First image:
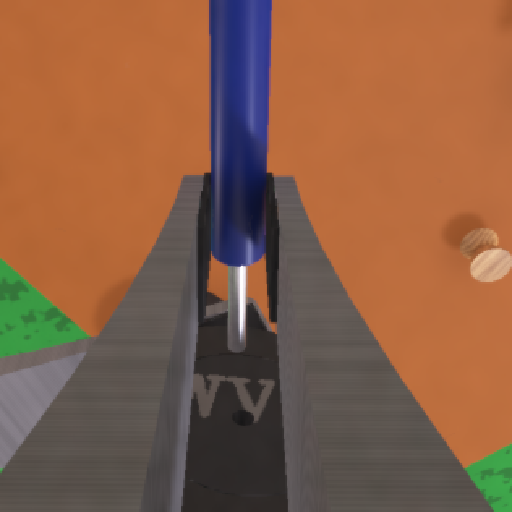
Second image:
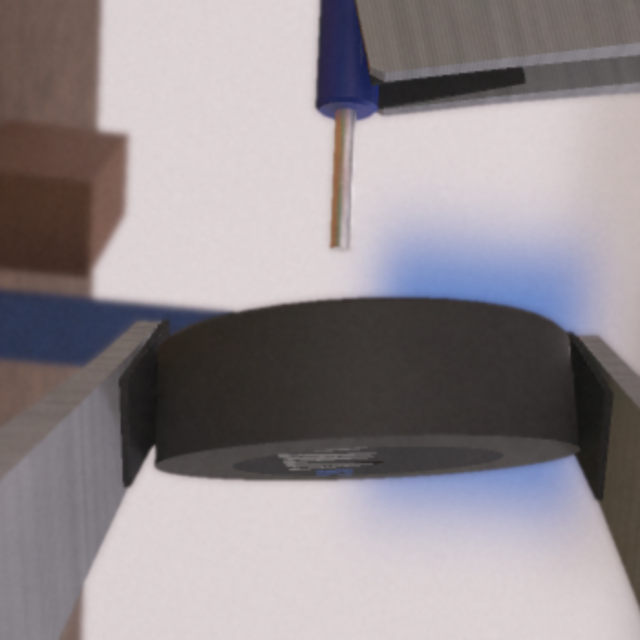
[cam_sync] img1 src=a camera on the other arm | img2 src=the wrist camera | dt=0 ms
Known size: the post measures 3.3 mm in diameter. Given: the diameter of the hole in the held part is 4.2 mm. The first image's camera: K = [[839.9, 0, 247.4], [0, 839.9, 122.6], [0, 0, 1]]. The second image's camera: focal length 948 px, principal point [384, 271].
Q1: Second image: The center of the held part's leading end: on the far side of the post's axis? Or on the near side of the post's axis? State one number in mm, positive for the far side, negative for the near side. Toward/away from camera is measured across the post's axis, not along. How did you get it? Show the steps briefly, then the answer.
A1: The second image: leading end at [364, 348], post at [340, 249]
The first image: leading end at [243, 417], post at [236, 346]
Let g be the gap along the axis, d the offset away from the second image's camera, and s the offset to the right in the second image
s ≈ 3.8 mm
In the second image it looks 13.8 mm out along the axis: 0.98 g + 0.21 d = 13.8
In the first image it looks 1.3 mm across the axis (right is positive): 1.0 d + 0.02 s = 1.3
Solving: g = 13.8 mm, d = 1.2 mm
Final answer: 1.2
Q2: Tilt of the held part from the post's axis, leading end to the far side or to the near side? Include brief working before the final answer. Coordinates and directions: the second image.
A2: If it were straight, the held part would be seen about 84° from end-on
It's seen about 78° from end-on
Its back end leans 84 - 78 = 6° to the near side, so its leading end points to the far side
Final answer: Far side
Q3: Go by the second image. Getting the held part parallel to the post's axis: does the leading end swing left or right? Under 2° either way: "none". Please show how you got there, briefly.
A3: Leading end at [364, 348]
10 mm back along its center line: [366, 419]
If it were straight, that would be at [362, 420]
The difference has a component of 4.7 px right
At about 7.23 px/mm, that's 4.7 / 7.23 = 0.7 mm
Its back end leans asin(0.7 / 10) = 4° that way, so its leading end points left
Final answer: Right
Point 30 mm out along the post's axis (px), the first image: [235, 462]
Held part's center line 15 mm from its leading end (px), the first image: [234, 478]
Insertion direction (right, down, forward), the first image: [0.01, -0.89, -0.45]
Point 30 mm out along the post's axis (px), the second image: [332, 464]
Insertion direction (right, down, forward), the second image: [0.03, -0.98, 0.19]
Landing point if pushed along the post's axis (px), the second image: [367, 252]
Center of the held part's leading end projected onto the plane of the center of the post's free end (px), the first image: [244, 360]
